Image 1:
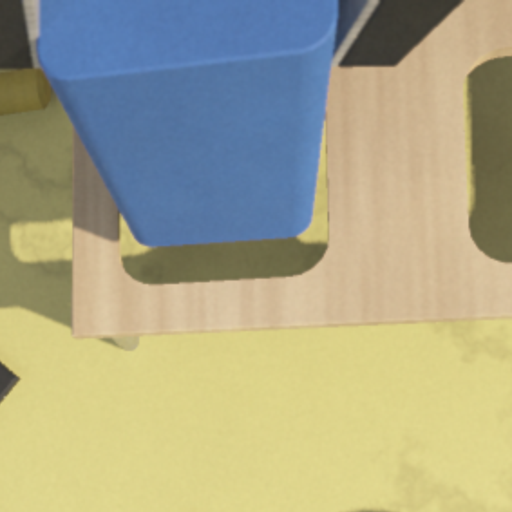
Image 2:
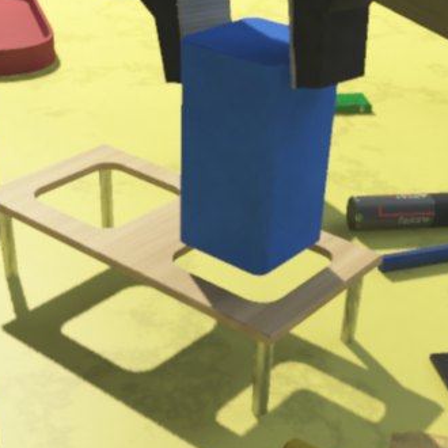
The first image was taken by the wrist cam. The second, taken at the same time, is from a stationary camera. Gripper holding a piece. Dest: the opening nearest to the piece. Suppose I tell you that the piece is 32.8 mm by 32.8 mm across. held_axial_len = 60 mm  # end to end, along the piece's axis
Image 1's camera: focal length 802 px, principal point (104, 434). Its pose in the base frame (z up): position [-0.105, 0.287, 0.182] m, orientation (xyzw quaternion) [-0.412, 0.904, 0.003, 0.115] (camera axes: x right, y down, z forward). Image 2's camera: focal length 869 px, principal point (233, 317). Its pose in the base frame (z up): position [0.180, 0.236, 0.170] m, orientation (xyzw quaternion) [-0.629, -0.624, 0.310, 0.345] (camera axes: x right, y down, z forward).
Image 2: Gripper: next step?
It's lined up and straight, so push it straight in.
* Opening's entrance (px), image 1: (219, 179)
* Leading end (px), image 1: (218, 155)
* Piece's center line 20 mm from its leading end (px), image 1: (209, 102)
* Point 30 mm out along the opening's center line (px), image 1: (205, 101)
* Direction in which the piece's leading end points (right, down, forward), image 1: [0.21, 0.08, 0.97]
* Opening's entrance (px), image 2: (253, 257)
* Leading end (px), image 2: (250, 239)
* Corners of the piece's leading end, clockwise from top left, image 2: (174, 240), (241, 204), (325, 238), (260, 279)
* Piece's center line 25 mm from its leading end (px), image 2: (255, 163)
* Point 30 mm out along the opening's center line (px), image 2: (258, 167)
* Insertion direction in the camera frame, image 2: [-0.04, 0.82, 0.57]
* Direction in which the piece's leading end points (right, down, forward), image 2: [-0.04, 0.82, 0.56]
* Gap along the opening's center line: 7 mm
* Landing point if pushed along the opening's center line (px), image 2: (249, 258)
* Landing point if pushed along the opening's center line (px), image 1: (221, 170)

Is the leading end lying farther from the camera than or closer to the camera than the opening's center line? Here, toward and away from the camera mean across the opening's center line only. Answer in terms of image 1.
Farther

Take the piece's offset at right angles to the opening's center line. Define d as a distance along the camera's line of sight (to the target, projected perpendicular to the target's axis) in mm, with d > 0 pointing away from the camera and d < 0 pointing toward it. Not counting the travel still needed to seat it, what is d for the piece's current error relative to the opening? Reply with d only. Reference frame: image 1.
2
